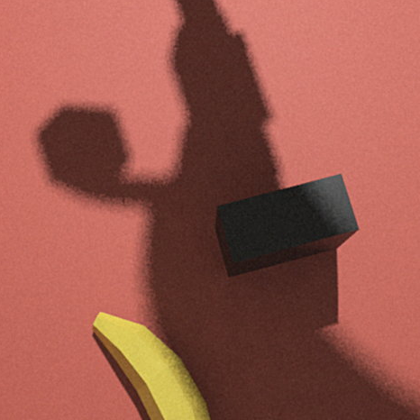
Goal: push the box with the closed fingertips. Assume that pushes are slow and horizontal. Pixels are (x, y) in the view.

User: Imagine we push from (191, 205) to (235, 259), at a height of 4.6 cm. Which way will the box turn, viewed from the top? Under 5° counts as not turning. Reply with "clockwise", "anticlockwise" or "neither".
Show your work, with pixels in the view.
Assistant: In the view, it goes mostly down.
The center of mass is at (281, 228). Projected to the push's height, it's at (283, 224).
The push's line passes left of the center of mass.
Pushing down, left of the center of mass, turns it counterclockwise.
Answer: anticlockwise
